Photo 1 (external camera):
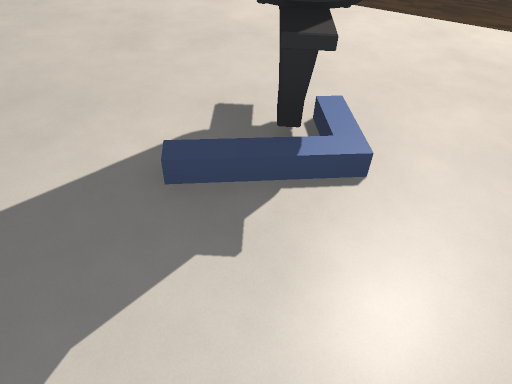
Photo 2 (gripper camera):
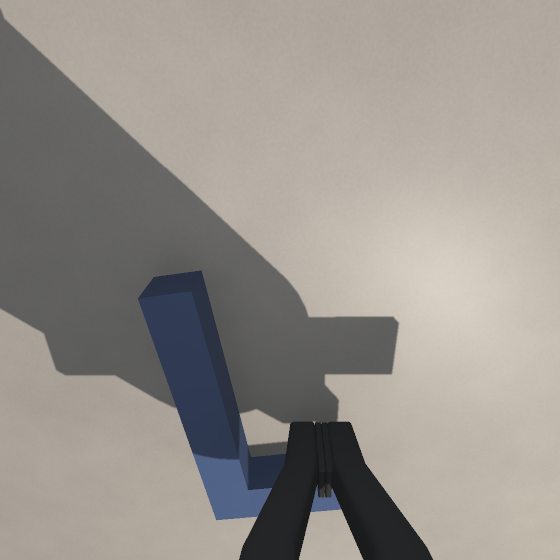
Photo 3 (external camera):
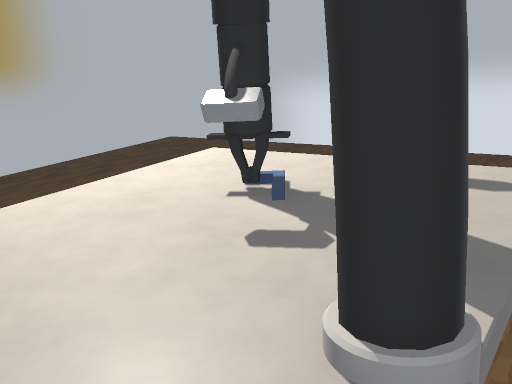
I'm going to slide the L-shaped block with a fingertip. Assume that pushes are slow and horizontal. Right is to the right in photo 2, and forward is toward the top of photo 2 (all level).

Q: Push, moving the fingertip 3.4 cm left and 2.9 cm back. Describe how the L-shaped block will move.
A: It slides, and turns clockwise by about 20° (seen from above).

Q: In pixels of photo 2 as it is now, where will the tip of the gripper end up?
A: (229, 487)

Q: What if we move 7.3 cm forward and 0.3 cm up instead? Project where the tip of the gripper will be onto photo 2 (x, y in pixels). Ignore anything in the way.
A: (333, 246)

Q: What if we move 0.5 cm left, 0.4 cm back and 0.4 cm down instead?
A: (305, 433)
